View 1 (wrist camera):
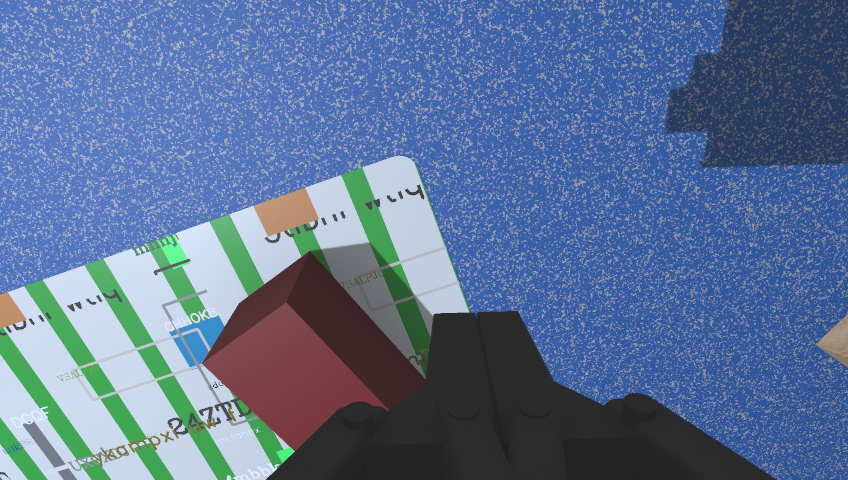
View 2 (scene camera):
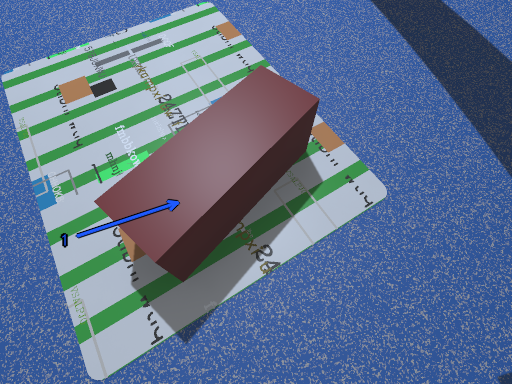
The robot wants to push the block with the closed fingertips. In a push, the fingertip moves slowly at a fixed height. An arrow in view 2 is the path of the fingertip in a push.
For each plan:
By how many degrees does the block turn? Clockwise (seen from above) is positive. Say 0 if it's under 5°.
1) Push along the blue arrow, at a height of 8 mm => -6
